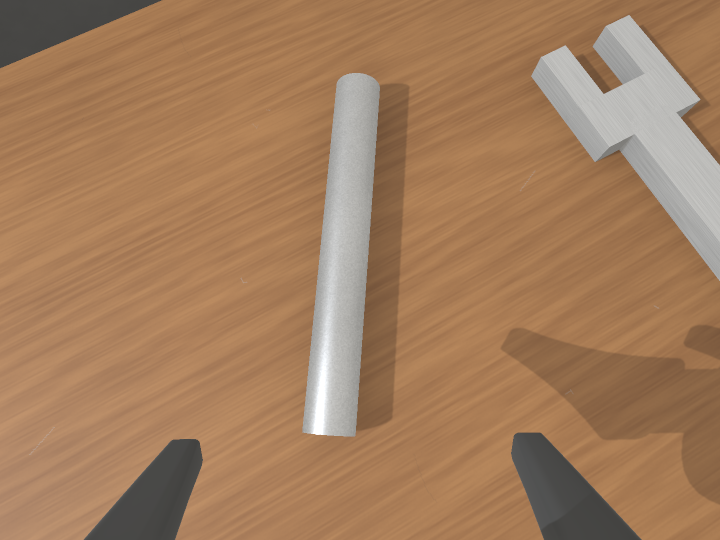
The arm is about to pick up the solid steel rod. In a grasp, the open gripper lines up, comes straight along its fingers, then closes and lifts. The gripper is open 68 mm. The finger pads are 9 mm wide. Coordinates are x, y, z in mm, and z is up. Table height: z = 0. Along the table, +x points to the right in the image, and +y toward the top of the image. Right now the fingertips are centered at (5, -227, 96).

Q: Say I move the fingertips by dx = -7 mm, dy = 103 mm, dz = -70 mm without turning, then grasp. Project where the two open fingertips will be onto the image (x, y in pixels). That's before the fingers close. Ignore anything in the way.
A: (258, 173) and (423, 170)

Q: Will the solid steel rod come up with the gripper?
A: No.

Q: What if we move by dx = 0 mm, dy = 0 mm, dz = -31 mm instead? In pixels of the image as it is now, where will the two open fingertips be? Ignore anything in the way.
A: (234, 442) and (479, 437)

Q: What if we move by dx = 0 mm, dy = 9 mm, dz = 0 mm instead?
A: (205, 407) and (508, 401)

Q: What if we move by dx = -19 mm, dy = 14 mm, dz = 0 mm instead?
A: (120, 387) and (422, 381)

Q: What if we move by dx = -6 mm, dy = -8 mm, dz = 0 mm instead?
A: (169, 491) and (487, 484)

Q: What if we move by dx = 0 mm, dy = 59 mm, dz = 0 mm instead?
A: (222, 202) and (492, 198)

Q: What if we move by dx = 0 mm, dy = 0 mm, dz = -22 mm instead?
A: (227, 444) and (486, 439)

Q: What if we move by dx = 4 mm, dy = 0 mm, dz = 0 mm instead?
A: (218, 451) and (529, 444)

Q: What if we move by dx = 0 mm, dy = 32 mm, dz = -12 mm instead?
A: (226, 315) and (487, 310)
